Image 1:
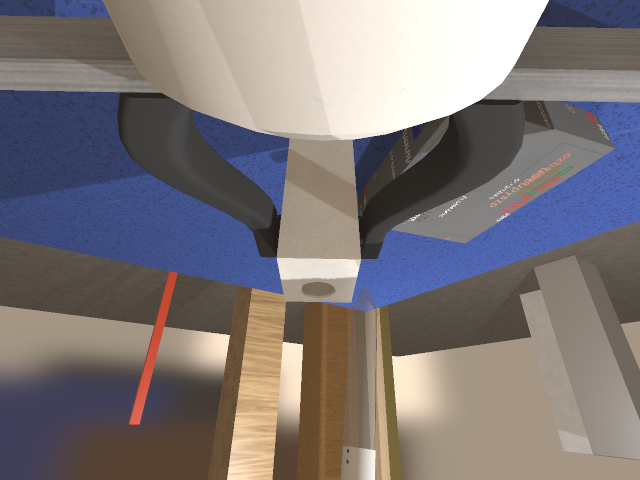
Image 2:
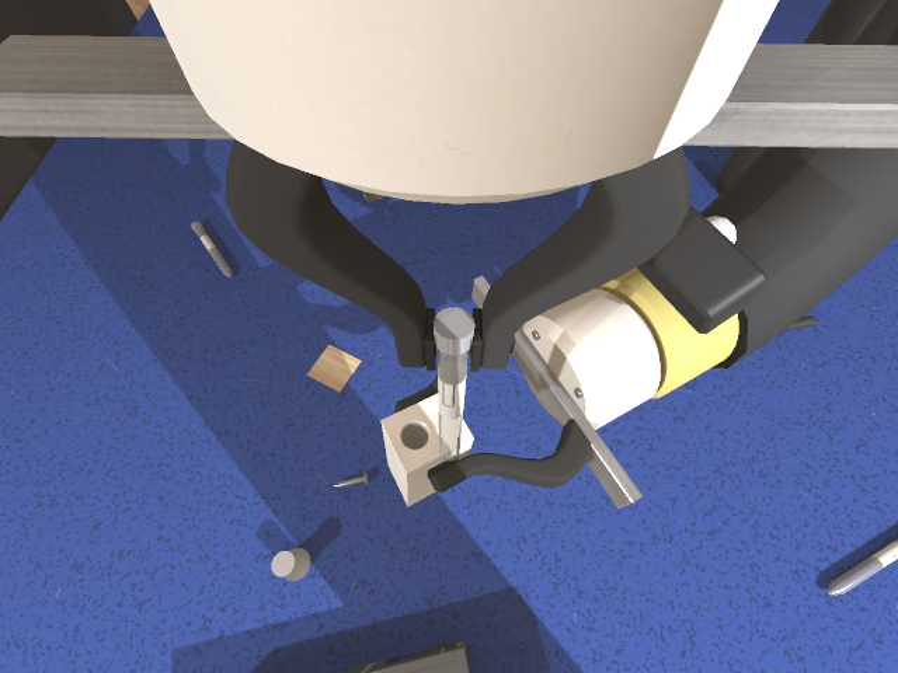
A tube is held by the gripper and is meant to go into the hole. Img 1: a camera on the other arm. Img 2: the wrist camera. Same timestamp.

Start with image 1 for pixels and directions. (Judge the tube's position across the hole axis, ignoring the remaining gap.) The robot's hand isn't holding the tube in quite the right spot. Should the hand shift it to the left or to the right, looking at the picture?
It should shift it to the left.

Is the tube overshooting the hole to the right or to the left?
right

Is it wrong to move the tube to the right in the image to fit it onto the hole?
Yes

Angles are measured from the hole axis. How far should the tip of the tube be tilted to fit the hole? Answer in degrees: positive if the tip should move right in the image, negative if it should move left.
-5.9°

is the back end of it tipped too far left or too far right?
left

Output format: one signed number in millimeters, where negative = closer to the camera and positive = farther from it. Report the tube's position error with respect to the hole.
-6.2
